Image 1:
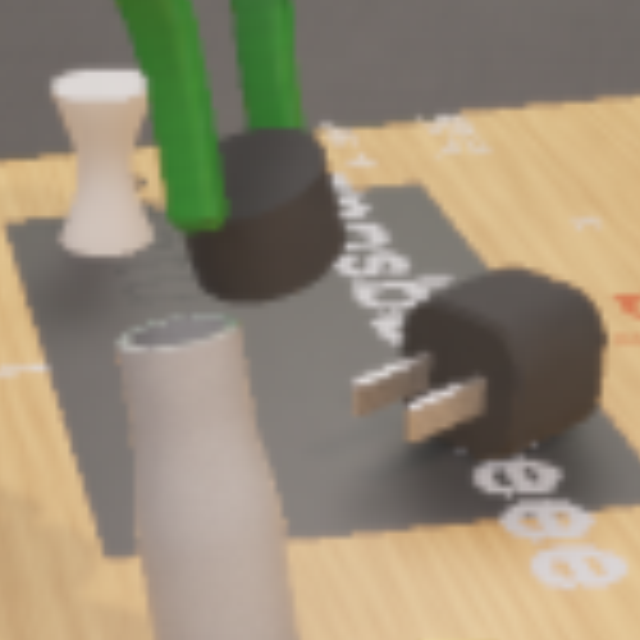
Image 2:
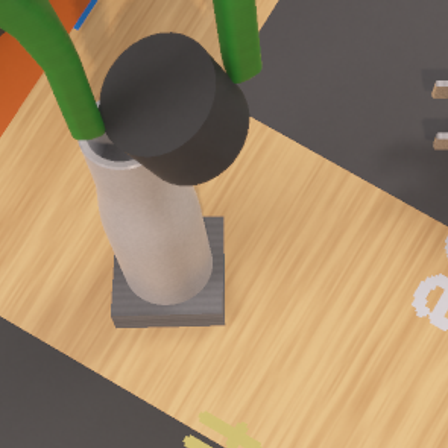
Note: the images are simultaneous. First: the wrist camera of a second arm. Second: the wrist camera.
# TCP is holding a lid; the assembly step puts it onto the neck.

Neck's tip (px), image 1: (177, 331)
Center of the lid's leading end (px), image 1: (271, 257)
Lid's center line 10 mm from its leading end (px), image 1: (254, 197)
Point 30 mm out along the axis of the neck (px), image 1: (142, 115)
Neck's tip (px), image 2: (123, 129)
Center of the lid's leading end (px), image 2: (194, 128)
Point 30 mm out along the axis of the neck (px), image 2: (84, 13)
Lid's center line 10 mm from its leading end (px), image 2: (167, 104)
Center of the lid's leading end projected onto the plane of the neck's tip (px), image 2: (199, 151)
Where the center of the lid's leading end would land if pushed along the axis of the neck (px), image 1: (278, 304)
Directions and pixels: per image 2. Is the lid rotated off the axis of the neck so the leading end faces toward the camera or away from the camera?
Away
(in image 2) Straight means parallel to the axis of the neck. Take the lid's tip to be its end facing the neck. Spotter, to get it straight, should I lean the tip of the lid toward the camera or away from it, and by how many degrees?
Toward the camera, 6°
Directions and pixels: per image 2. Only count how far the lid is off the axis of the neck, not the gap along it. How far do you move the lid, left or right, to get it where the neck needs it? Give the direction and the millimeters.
13 mm left
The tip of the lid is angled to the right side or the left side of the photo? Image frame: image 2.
It is angled to the right side.
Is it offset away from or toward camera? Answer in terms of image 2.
Toward
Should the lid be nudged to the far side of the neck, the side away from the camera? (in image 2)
Yes
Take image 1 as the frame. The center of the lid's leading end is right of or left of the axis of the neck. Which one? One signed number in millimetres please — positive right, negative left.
14
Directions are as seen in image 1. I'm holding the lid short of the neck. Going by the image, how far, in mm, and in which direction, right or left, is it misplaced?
14 mm, right
